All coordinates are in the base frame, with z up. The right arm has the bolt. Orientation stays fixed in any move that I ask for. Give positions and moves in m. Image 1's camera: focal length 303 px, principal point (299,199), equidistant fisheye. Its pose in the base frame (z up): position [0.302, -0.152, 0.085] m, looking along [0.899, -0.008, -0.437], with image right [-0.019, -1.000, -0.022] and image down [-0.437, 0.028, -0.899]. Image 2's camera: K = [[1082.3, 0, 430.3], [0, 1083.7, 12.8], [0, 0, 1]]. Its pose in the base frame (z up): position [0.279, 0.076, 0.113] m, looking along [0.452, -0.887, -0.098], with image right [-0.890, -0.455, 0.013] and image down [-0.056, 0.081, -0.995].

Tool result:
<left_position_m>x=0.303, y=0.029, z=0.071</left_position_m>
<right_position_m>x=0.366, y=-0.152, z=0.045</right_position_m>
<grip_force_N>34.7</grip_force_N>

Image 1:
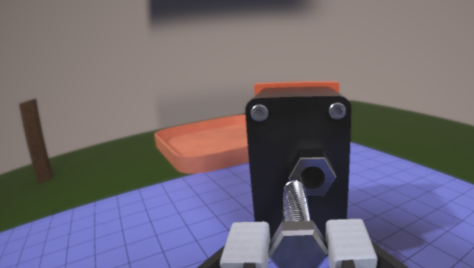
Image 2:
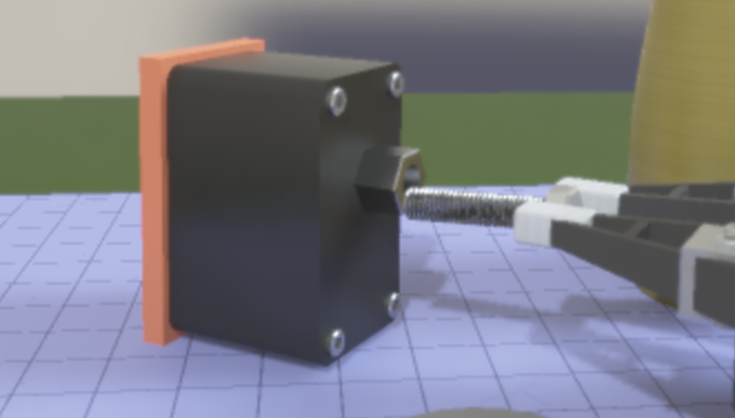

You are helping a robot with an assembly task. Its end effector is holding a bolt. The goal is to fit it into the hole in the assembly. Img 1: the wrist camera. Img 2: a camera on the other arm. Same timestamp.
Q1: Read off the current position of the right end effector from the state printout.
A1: x=0.366, y=-0.152, z=0.045
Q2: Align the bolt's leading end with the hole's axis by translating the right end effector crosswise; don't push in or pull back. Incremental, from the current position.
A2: x=0.000, y=-0.007, z=0.003
